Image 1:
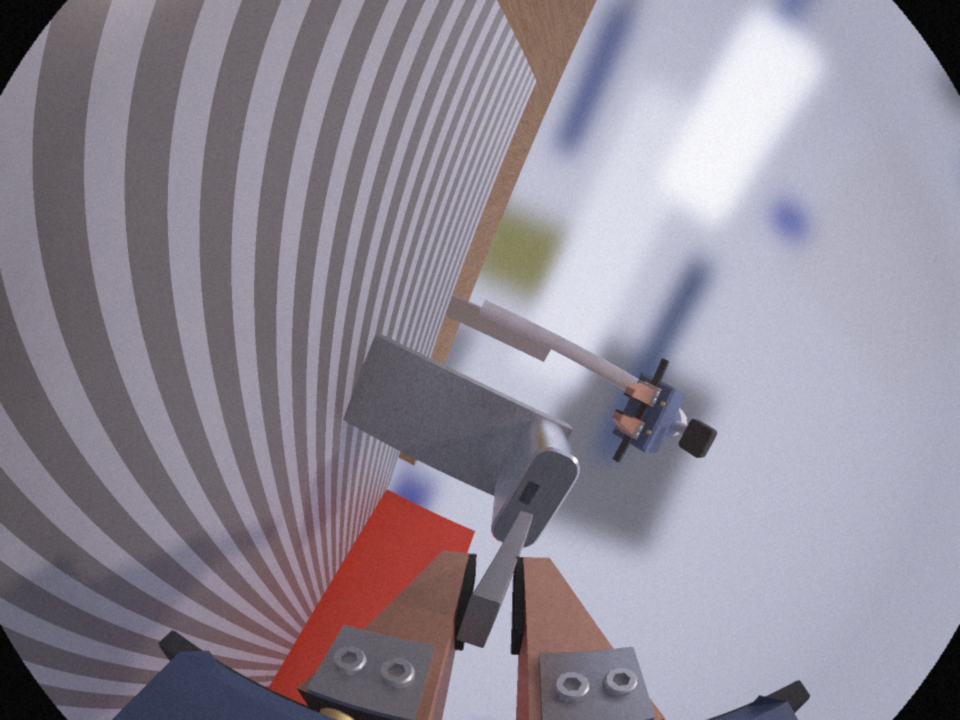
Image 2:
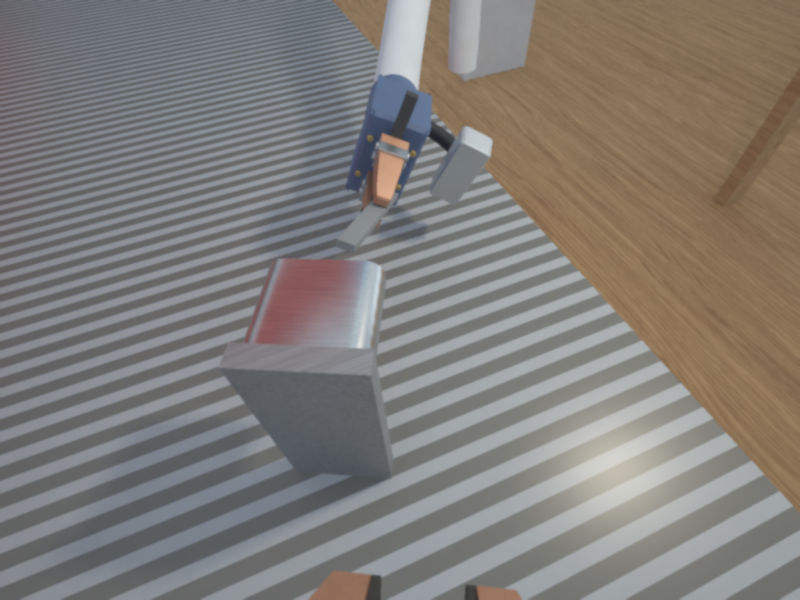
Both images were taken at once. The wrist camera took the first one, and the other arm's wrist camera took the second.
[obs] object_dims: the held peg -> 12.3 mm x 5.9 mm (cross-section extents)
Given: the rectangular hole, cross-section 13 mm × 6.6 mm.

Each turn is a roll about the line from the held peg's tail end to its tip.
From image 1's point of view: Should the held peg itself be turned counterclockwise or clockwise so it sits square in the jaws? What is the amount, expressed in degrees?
11° counterclockwise
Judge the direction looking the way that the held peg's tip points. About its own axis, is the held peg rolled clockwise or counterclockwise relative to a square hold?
clockwise
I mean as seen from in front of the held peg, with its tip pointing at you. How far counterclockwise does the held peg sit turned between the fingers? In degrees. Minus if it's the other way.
11
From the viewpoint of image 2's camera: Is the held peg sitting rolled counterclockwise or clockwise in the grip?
counterclockwise
